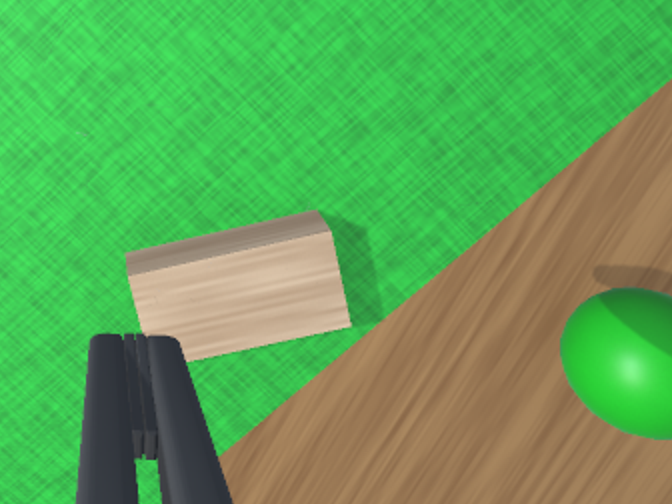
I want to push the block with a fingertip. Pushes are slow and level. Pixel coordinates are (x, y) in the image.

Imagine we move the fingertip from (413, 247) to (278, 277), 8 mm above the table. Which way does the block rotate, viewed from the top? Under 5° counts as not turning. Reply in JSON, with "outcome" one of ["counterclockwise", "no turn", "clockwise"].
{"outcome": "no turn"}
